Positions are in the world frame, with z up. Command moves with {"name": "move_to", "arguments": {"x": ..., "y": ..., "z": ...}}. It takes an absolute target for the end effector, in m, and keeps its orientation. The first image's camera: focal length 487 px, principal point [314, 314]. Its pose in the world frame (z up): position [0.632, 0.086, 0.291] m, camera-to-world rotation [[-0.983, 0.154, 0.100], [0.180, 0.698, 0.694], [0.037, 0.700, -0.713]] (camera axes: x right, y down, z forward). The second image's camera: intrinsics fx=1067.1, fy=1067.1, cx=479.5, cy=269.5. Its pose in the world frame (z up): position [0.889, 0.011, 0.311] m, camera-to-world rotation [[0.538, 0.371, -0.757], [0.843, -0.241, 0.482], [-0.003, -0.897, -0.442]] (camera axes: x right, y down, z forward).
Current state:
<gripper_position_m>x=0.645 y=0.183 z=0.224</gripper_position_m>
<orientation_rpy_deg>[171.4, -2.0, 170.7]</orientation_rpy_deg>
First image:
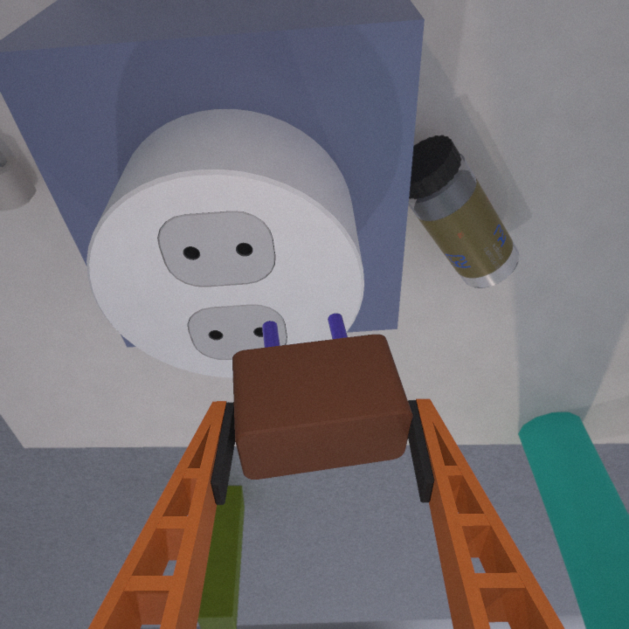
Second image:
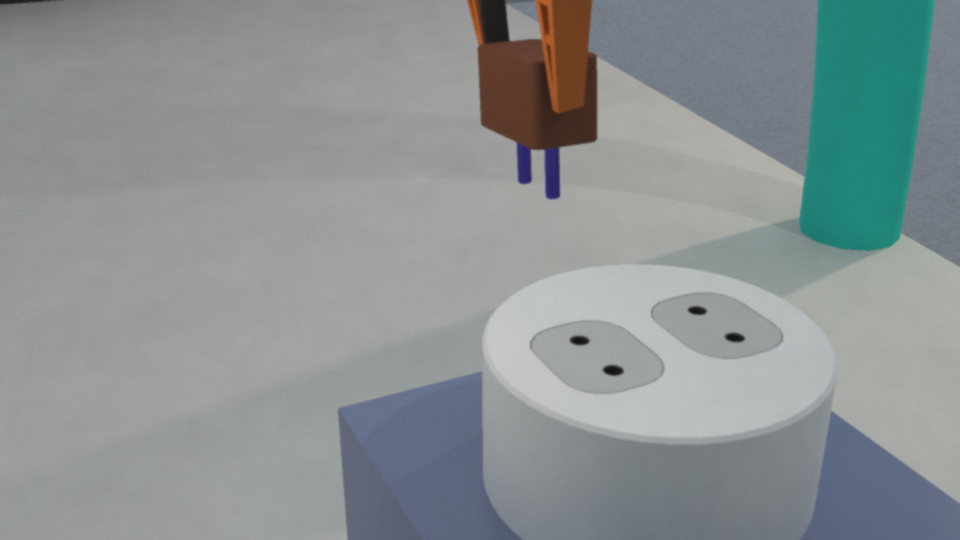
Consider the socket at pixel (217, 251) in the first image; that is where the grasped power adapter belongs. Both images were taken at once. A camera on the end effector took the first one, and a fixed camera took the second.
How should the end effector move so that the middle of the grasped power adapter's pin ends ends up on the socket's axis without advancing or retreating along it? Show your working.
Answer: Now at x=0.645 y=0.183 z=0.224
Move by x=0.030 y=0.000 z=0.000
x: 0.645 + 0.030 = 0.675
y: 0.183 + 0.000 = 0.183
z: 0.224 + 0.000 = 0.224
Answer: {"name": "move_to", "arguments": {"x": 0.675, "y": 0.183, "z": 0.224}}
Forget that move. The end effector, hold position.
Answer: {"name": "move_to", "arguments": {"x": 0.645, "y": 0.183, "z": 0.224}}
